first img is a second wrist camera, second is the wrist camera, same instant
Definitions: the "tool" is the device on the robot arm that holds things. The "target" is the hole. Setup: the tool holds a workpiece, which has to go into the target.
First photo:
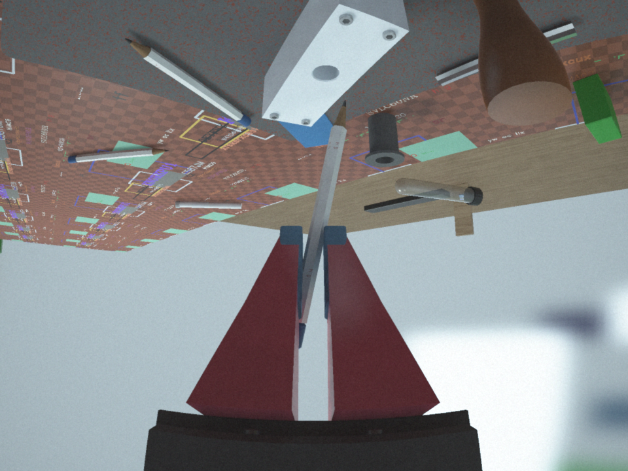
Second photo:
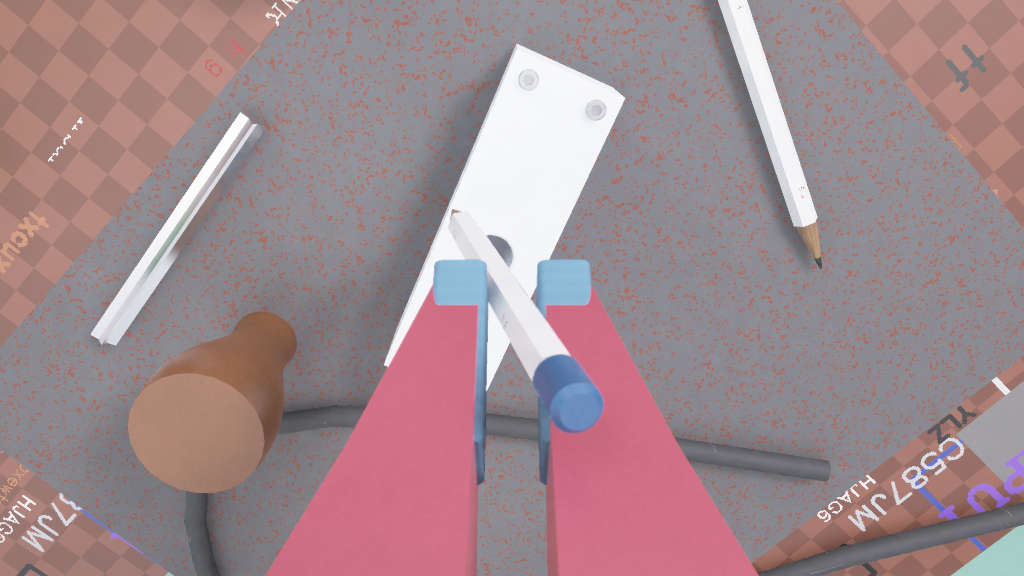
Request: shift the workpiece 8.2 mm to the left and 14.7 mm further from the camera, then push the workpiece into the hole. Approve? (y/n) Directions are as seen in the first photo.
No. That move goes the wrong way. Swing the workpiece's tail end 12° to the right, pivoting on its leading end. Move the workpiece 8.2 mm to the left and 14.7 mm nearer to the camera. Then push it straight in.
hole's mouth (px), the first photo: (326, 73)
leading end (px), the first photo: (345, 100)
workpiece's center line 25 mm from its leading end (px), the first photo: (335, 147)
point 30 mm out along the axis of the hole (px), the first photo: (327, 133)
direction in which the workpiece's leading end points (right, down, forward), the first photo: [0.21, -0.97, 0.14]
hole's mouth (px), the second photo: (490, 257)
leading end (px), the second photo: (452, 210)
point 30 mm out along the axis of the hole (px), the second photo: (487, 295)
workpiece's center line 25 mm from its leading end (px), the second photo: (468, 235)
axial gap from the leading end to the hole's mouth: 5.5 mm
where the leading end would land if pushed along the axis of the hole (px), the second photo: (454, 205)
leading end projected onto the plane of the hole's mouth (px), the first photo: (344, 90)
